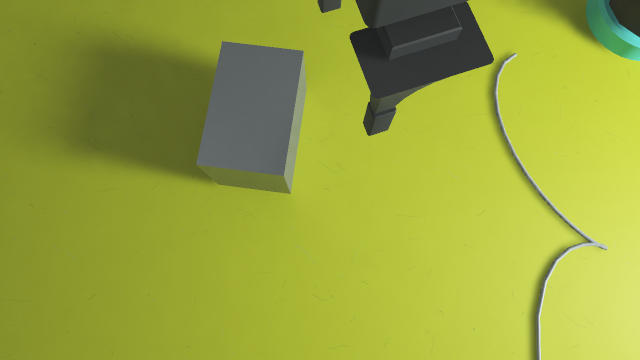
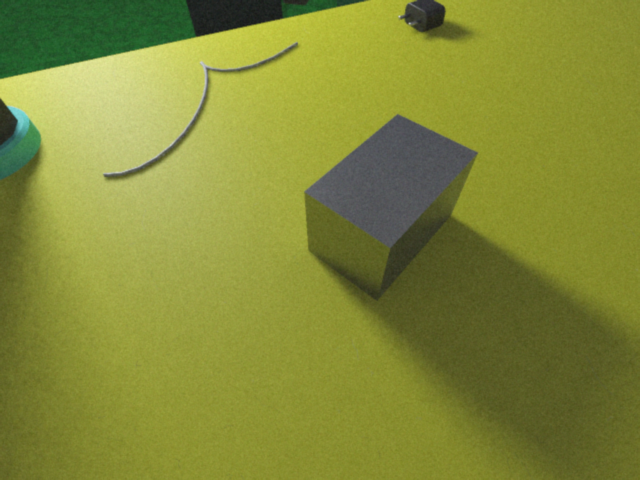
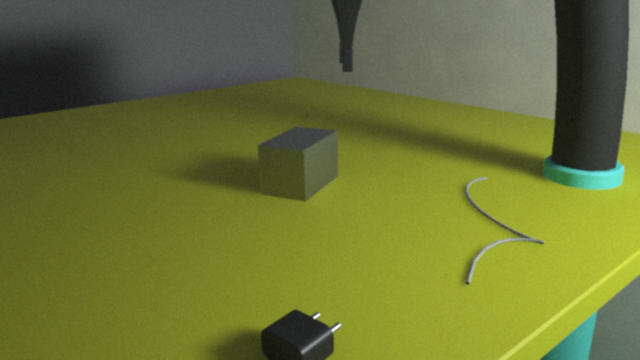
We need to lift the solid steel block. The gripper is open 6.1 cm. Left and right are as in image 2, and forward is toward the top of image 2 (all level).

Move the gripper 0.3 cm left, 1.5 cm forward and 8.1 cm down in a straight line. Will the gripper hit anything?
No.
